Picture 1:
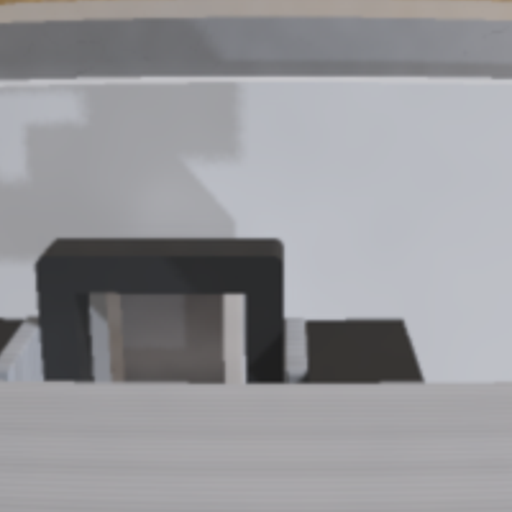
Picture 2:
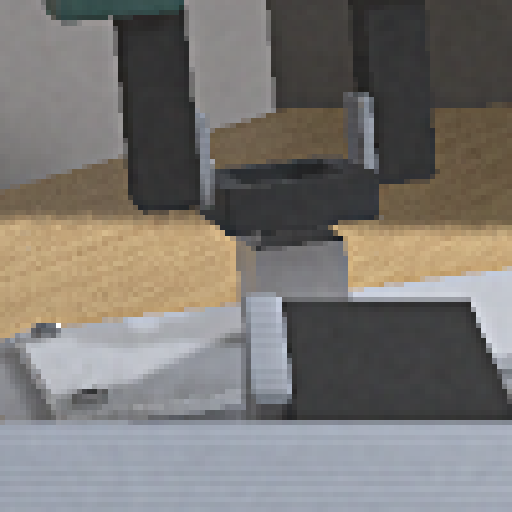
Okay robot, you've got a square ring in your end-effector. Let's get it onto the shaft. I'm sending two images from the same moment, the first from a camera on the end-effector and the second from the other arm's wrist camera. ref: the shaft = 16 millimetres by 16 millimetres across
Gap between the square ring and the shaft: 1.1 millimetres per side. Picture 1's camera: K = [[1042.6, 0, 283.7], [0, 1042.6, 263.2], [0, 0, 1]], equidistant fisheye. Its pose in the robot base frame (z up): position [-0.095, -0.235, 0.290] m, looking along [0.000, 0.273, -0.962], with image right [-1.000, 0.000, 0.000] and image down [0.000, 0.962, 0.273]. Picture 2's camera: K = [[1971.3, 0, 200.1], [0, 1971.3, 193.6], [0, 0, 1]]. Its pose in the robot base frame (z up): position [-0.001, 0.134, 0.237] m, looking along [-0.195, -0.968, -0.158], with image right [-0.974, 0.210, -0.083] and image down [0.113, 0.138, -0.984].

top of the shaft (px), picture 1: (173, 340)
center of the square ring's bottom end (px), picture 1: (169, 348)
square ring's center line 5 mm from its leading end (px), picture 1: (164, 364)
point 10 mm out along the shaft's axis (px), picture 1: (163, 371)
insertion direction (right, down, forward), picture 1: [0.00, -0.27, 0.96]
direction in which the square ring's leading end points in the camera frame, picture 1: [0.00, -0.27, 0.96]
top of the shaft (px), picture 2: (287, 226)
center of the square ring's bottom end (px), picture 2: (286, 216)
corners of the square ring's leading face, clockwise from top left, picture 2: (195, 214), (338, 197), (382, 218), (229, 237)
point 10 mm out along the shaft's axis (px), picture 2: (283, 169)
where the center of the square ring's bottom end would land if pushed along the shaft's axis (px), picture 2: (287, 226)
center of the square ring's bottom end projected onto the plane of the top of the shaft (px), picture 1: (171, 343)
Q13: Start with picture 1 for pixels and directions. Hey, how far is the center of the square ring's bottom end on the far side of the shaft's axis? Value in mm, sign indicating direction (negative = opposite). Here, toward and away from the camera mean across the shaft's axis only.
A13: 0.5
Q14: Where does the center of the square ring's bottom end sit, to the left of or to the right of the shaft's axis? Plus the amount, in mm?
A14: 0.1 mm left
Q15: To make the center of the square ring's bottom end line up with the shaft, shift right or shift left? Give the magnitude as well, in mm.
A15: 0.1 mm right
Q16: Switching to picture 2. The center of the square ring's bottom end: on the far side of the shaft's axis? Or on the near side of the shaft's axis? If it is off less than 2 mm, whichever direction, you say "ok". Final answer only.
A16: ok
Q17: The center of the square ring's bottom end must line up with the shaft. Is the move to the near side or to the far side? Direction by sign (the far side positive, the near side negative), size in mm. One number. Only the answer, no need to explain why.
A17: 0.5
